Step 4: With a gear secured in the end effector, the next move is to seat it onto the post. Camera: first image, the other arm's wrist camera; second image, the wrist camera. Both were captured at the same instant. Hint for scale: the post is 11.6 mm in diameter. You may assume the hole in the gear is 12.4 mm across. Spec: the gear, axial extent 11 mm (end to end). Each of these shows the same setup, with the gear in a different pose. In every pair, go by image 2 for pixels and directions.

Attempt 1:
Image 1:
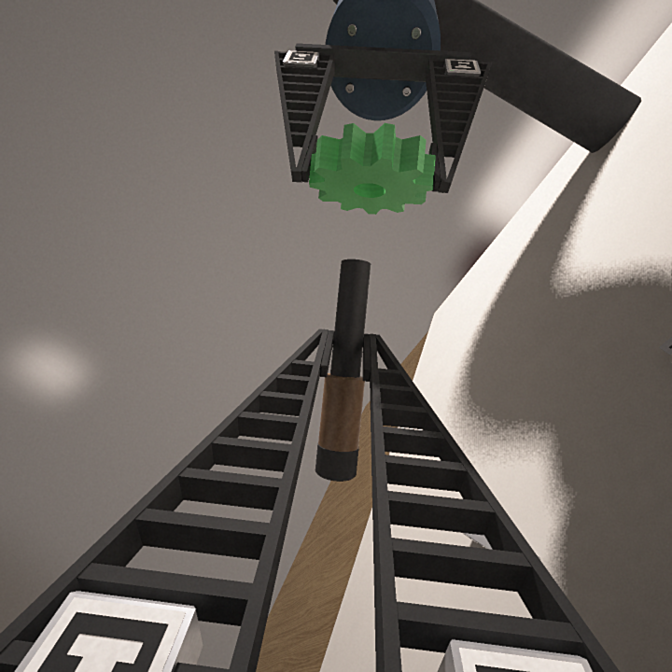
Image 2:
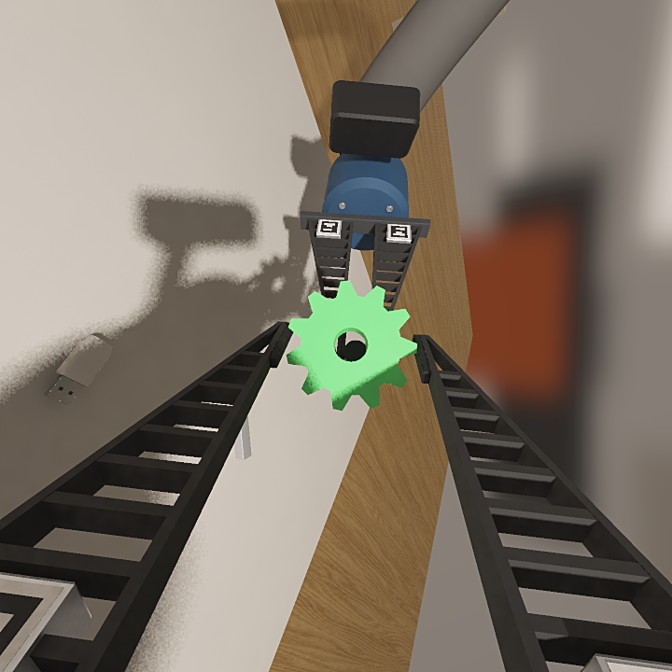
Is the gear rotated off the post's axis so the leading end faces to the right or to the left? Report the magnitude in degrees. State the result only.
0 degrees

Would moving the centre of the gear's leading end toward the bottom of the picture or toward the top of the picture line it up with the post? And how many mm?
down, 0.1 mm

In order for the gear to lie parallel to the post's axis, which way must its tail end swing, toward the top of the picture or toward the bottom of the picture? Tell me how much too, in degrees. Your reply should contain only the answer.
0 degrees

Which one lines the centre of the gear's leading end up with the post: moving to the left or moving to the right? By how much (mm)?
right, 2.6 mm

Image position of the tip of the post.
(355, 352)

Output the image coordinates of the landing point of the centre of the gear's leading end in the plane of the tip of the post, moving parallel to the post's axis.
(350, 351)

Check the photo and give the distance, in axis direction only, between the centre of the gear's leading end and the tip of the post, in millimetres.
28.5 mm

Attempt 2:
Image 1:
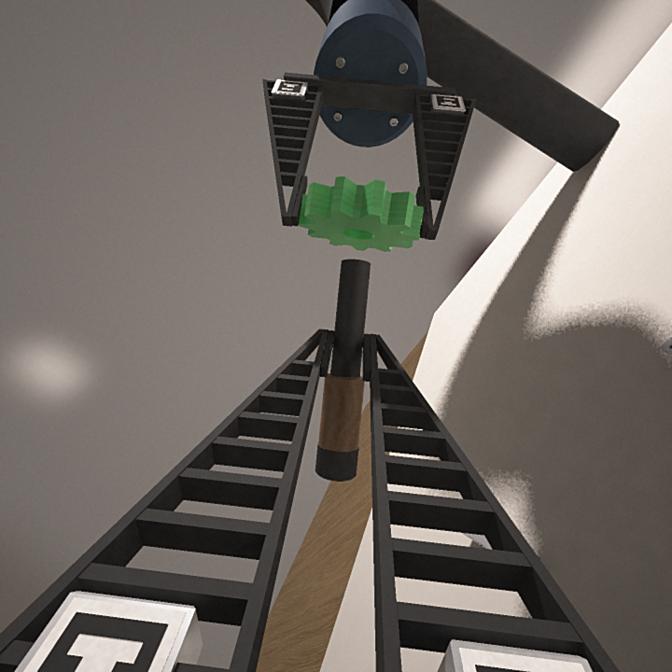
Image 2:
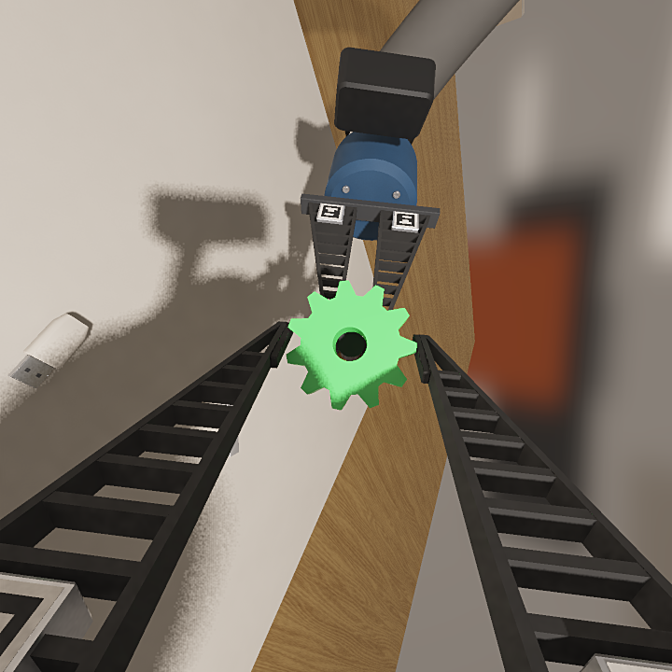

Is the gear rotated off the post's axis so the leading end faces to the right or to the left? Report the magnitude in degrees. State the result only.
right, 3 degrees

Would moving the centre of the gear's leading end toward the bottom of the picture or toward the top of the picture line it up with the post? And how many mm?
up, 2.4 mm

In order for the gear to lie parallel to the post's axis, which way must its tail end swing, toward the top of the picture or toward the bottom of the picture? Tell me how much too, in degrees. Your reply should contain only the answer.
down, 1 degree

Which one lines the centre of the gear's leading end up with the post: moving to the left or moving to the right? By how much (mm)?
right, 0.1 mm

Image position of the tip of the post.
(351, 343)

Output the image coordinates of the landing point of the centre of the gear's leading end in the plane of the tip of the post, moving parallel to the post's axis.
(350, 349)

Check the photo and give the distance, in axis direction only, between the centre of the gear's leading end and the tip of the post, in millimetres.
11.9 mm
